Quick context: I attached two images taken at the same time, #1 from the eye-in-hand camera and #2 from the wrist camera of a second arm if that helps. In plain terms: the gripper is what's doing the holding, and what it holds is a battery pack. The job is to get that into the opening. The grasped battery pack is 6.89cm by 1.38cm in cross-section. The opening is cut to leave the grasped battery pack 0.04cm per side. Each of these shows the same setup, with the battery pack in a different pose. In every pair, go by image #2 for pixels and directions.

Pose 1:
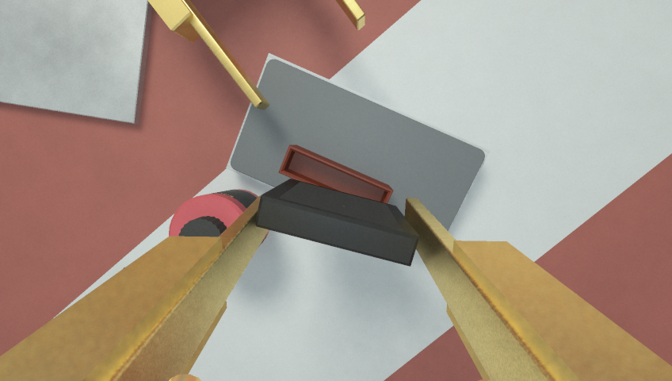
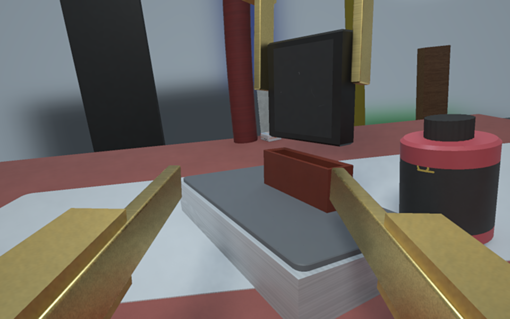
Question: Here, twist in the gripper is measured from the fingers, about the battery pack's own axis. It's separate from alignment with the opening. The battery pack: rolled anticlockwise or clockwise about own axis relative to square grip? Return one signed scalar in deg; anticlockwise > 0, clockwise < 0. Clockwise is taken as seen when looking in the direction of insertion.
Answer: -14
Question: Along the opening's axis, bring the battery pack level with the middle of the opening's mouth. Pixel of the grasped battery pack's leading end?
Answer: (307, 152)
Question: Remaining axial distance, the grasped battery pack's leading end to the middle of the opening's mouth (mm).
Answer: 9 mm

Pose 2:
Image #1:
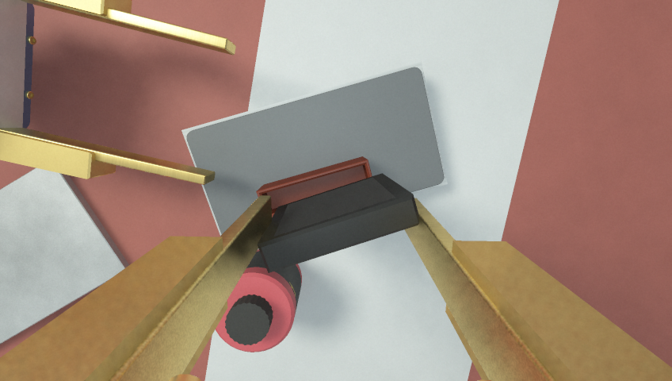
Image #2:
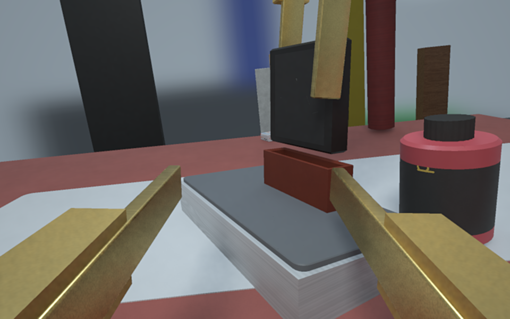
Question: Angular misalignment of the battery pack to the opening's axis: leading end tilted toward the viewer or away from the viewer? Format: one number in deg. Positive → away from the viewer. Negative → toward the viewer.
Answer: 0
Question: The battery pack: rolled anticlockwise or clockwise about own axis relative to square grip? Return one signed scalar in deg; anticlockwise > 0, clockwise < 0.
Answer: +18
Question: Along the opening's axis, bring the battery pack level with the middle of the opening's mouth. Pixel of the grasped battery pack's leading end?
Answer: (304, 152)
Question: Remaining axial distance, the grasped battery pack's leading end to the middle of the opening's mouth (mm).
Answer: 5 mm
